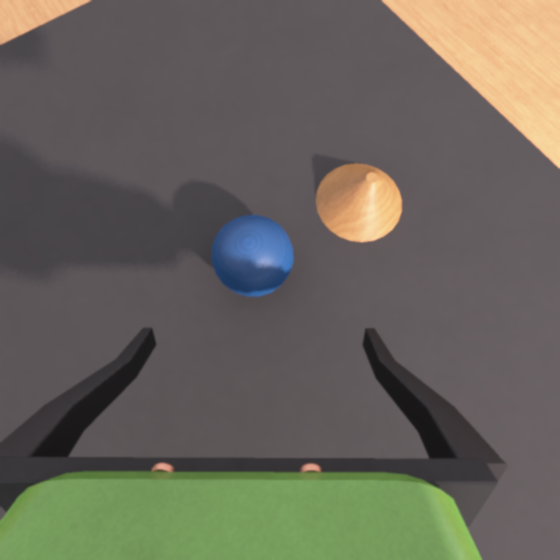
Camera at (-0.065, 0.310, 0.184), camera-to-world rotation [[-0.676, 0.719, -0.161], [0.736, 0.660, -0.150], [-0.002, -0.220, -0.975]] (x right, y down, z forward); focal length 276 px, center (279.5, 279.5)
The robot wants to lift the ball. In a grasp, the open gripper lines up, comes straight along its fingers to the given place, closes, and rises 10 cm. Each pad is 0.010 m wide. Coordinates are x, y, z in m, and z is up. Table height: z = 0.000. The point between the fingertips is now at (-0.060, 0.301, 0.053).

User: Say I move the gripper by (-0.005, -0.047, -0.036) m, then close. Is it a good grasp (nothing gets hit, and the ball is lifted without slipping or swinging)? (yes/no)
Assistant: no

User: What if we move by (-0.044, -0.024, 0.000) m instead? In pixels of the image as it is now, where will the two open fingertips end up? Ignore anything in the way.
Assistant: (188, 237) and (381, 237)
